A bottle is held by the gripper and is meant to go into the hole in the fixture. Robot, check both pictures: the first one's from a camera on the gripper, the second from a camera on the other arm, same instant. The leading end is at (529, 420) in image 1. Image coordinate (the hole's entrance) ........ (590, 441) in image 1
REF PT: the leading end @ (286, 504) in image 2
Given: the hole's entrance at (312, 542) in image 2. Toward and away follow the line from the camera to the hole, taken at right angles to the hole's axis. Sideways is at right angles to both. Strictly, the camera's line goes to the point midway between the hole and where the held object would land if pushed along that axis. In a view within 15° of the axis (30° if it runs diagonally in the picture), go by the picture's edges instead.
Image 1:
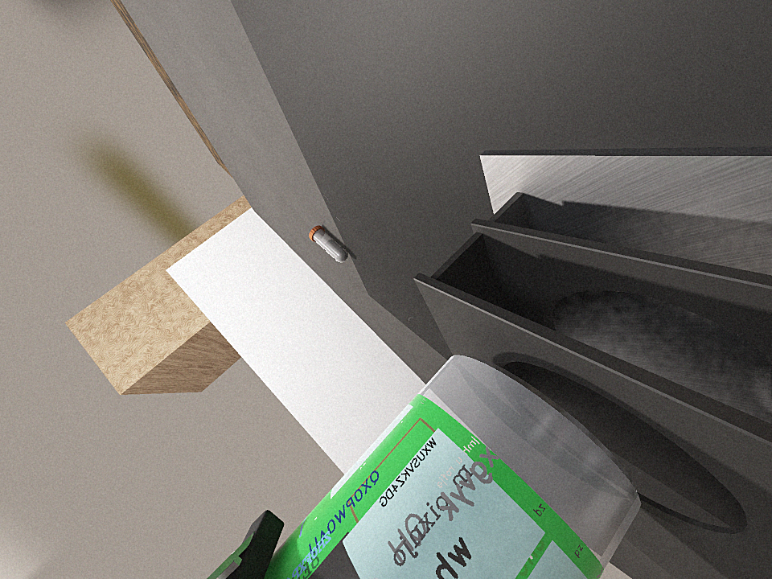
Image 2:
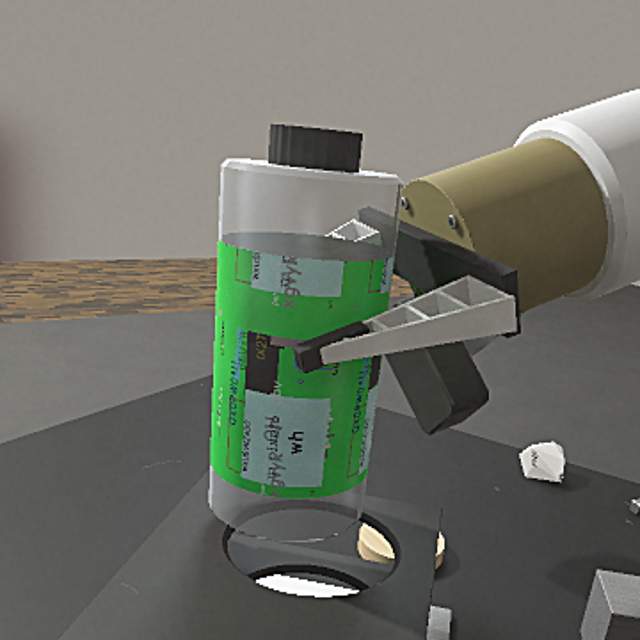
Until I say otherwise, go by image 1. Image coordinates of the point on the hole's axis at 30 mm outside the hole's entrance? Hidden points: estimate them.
(534, 524)
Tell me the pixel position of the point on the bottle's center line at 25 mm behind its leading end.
(479, 485)
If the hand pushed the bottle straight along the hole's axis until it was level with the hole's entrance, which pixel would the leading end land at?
(544, 399)
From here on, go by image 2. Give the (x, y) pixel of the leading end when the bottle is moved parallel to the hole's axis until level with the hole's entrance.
(284, 523)
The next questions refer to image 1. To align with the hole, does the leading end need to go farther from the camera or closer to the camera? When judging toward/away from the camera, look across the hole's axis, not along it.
Farther
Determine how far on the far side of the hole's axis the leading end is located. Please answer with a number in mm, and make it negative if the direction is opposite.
-7
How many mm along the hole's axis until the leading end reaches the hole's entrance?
8 mm
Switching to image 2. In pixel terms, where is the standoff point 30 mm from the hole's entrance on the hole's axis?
(319, 472)
